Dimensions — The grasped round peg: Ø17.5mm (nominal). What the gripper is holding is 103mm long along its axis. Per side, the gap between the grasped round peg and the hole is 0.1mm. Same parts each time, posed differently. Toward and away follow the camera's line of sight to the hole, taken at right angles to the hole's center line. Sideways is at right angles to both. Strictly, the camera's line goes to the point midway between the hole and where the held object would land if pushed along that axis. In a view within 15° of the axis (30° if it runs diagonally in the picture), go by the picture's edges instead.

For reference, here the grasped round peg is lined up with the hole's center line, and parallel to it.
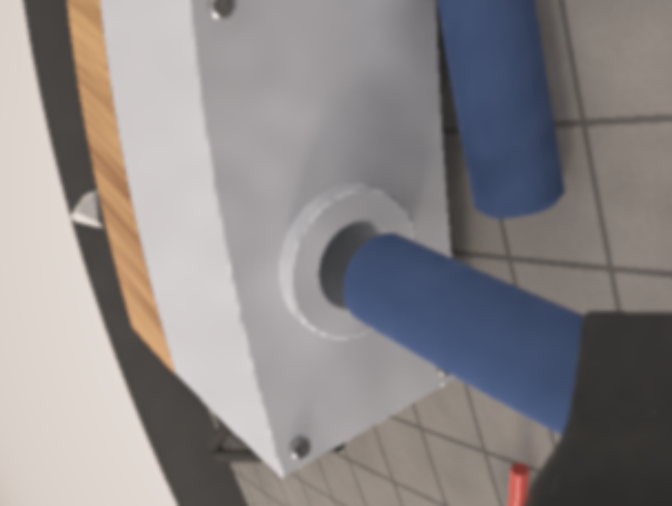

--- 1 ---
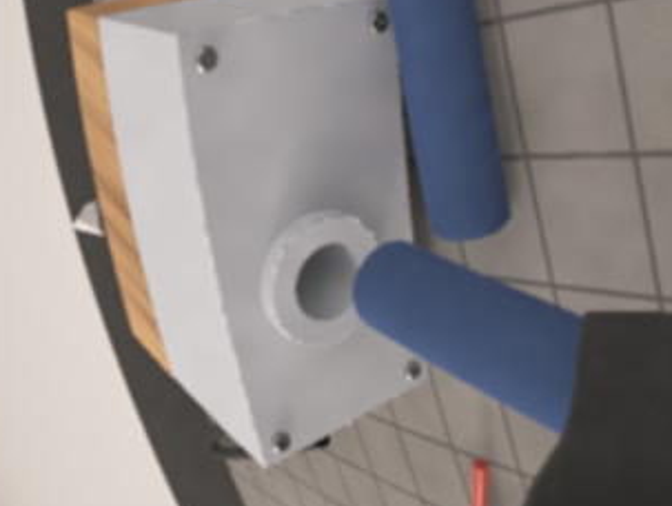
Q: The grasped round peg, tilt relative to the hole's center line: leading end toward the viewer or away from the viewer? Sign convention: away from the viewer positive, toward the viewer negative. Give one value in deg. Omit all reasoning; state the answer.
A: 3
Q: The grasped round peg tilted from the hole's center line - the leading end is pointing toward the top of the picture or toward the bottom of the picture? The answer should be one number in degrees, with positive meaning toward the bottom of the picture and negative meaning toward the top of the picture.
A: 0
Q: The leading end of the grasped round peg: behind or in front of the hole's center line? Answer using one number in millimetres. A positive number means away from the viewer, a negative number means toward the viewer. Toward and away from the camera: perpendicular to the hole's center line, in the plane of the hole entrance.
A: -8.1
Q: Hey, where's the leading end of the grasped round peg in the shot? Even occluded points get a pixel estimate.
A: [386, 283]

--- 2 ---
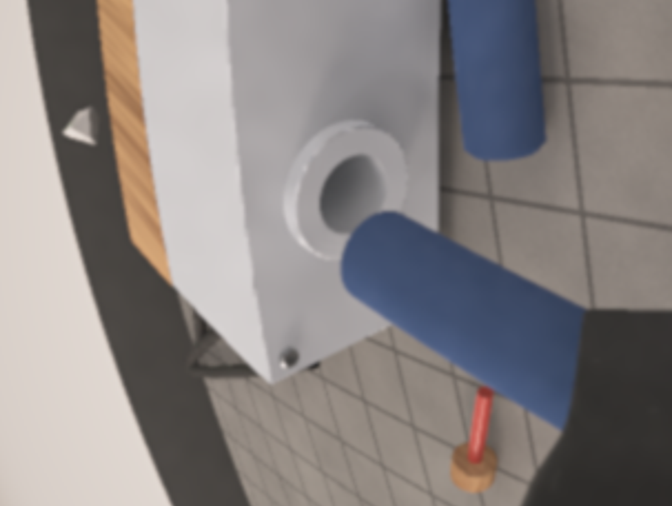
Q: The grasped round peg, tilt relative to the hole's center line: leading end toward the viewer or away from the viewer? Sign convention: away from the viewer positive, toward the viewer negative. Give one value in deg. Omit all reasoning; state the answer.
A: 1
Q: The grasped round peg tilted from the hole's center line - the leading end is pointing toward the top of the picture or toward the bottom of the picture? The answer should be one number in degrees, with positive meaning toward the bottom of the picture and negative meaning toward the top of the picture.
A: 1
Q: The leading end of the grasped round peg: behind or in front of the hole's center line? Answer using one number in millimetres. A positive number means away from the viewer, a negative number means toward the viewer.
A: -9.0
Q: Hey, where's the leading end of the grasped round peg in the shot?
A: [374, 253]

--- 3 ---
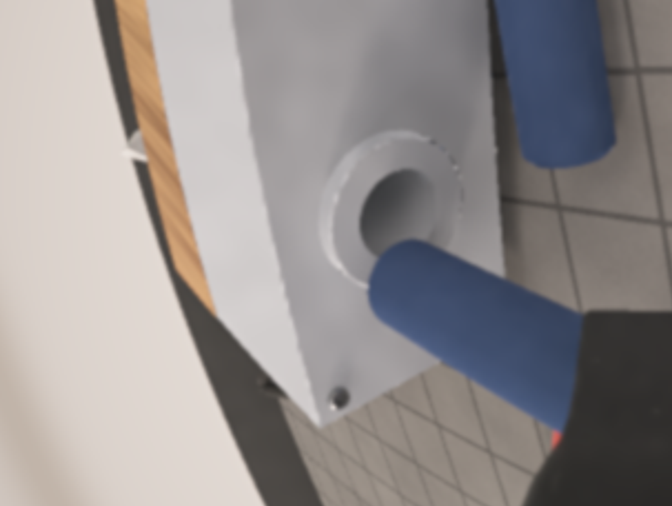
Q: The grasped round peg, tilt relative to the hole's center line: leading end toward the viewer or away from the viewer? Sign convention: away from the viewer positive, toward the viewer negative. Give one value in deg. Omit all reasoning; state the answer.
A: 5
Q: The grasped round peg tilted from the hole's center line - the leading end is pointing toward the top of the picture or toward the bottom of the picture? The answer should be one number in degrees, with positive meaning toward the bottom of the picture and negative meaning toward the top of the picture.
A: 3
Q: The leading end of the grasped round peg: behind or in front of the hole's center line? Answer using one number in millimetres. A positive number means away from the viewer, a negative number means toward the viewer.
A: 8.4
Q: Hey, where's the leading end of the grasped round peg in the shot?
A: [402, 281]

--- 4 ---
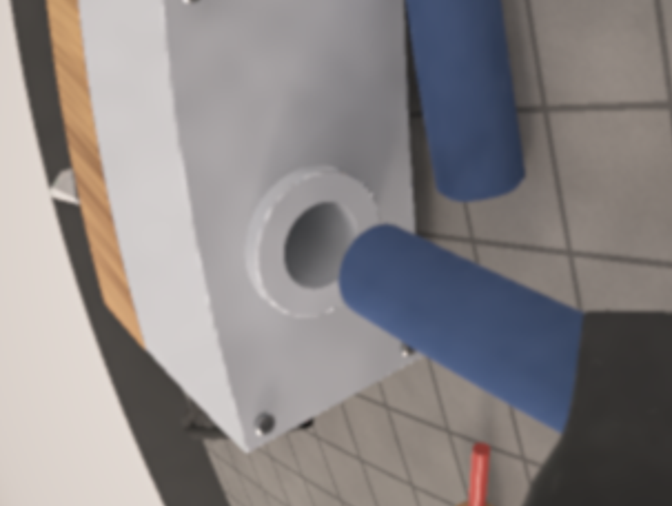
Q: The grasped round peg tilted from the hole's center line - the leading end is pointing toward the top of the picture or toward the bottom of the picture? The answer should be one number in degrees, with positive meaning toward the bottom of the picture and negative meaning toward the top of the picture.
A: 0
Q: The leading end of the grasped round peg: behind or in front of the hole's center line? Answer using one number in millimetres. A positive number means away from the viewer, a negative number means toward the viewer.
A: 1.2
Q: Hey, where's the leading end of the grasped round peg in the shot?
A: [371, 266]

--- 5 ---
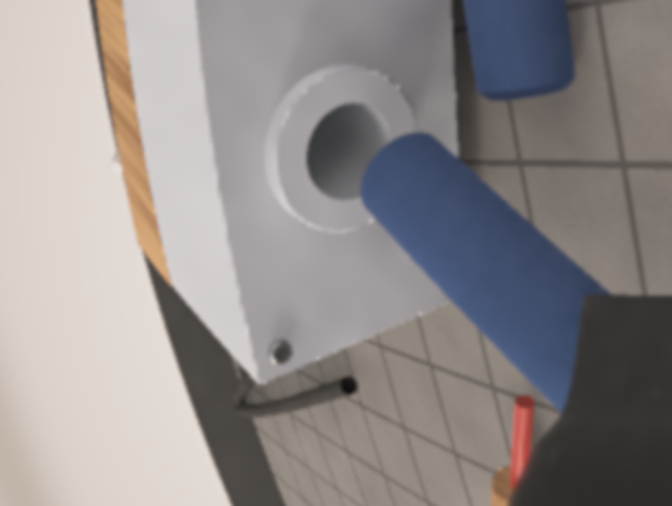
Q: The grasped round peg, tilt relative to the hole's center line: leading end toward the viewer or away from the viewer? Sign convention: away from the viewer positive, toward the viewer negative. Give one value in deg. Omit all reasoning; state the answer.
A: -10
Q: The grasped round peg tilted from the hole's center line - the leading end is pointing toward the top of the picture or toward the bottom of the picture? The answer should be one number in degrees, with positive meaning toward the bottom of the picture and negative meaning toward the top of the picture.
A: -15
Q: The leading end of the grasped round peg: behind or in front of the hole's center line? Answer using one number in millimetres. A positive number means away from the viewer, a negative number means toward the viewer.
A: 6.6
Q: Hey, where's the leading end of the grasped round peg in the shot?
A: [398, 170]

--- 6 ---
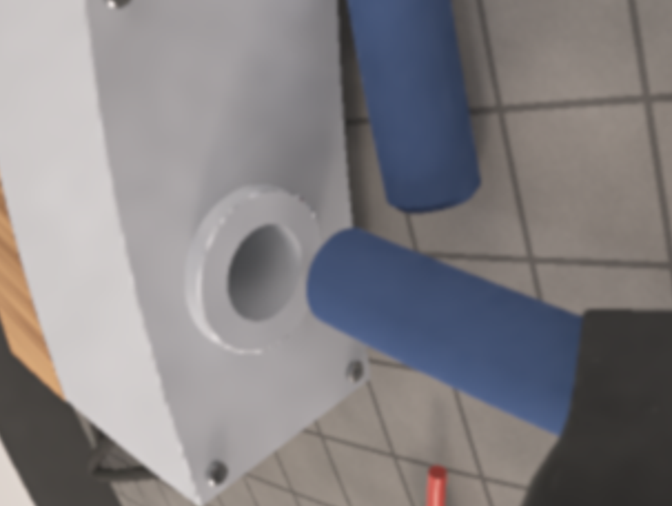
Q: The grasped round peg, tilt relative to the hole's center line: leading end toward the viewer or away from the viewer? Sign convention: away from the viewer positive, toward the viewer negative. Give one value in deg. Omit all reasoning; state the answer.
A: 0
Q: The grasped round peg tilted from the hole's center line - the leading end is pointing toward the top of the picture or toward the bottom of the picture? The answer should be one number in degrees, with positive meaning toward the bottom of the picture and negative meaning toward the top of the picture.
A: -3
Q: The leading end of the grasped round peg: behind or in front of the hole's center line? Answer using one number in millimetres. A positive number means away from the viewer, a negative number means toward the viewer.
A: 6.0
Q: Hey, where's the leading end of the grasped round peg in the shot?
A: [336, 273]

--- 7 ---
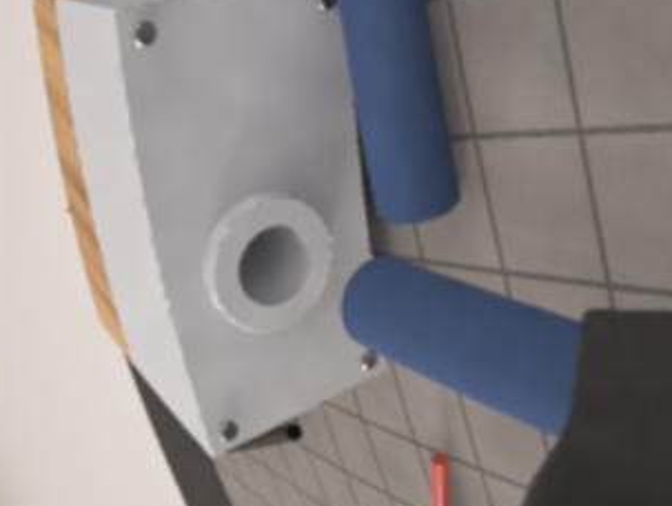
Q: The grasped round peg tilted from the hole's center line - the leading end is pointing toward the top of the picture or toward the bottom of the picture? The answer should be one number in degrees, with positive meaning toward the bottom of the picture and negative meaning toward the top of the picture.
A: 4
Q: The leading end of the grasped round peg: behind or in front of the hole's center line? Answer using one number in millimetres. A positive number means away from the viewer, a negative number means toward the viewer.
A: 2.6
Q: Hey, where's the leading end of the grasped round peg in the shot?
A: [373, 299]
